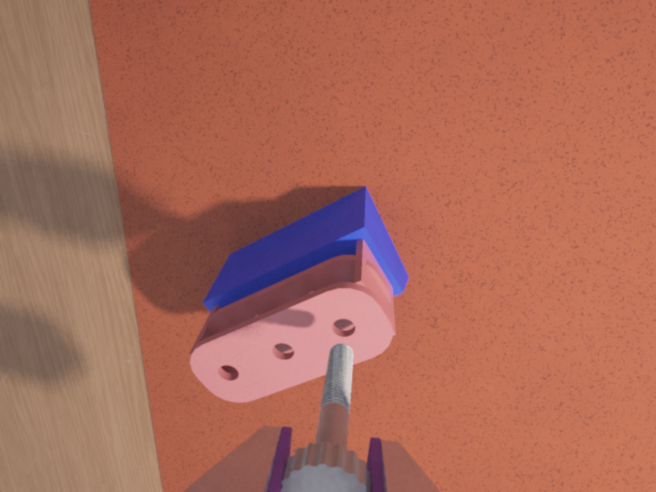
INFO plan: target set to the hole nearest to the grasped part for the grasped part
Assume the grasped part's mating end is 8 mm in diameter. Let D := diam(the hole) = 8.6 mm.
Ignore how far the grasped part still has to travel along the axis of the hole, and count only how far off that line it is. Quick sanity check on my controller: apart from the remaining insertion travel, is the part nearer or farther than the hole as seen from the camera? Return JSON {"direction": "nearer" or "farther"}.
{"direction": "nearer"}
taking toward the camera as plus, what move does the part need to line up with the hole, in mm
-5.1 mm
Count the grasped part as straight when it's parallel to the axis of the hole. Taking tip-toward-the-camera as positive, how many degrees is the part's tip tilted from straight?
-12 degrees
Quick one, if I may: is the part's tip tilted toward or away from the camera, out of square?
Away
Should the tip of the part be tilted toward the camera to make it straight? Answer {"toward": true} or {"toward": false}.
{"toward": true}
